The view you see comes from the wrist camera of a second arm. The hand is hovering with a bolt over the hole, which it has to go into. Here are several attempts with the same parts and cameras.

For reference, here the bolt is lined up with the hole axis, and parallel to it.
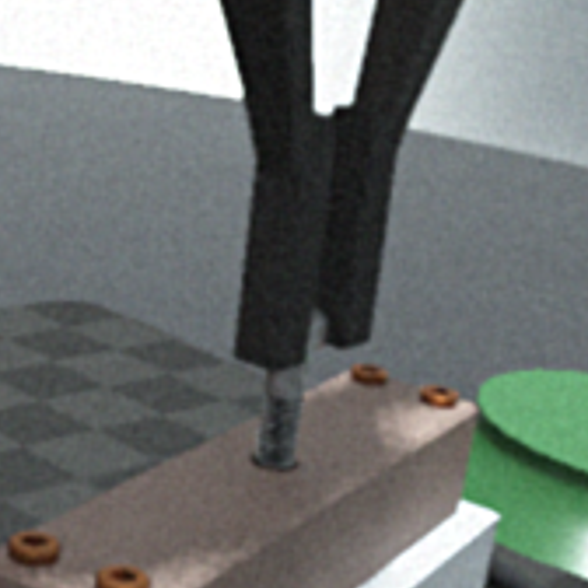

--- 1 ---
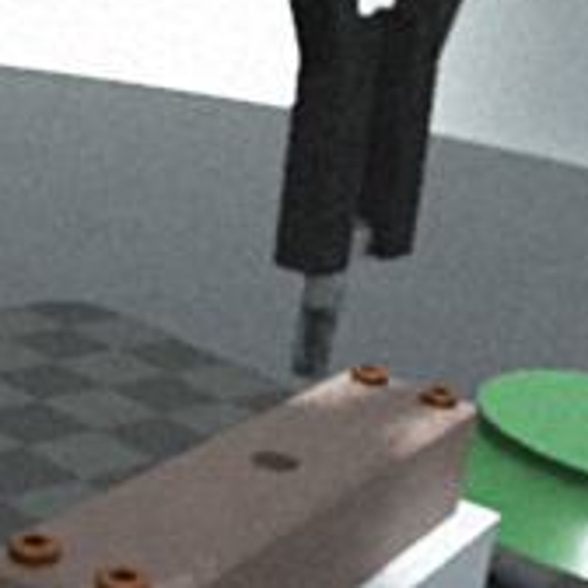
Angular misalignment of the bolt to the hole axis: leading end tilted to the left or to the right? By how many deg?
left, 3 degrees
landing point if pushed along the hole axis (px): (292,470)

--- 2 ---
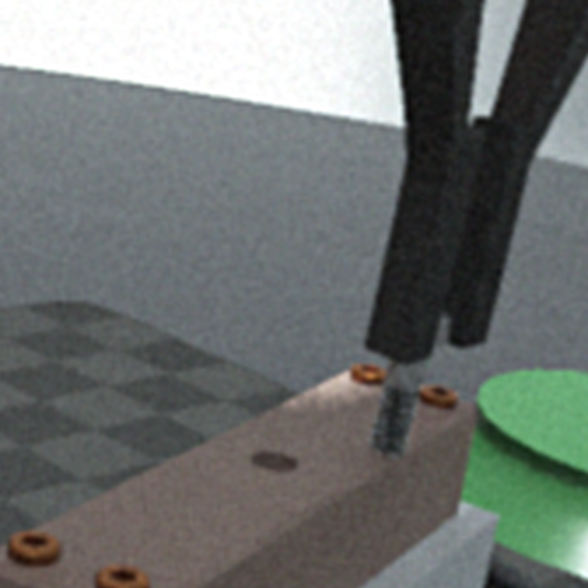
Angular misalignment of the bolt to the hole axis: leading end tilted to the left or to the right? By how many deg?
left, 4 degrees
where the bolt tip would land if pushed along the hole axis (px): (386,451)

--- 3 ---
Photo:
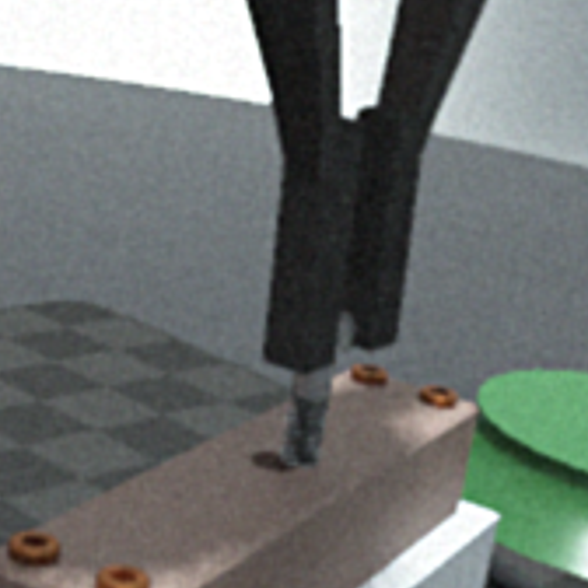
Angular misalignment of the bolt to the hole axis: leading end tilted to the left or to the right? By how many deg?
left, 1 degree
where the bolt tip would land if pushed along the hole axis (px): (298,461)
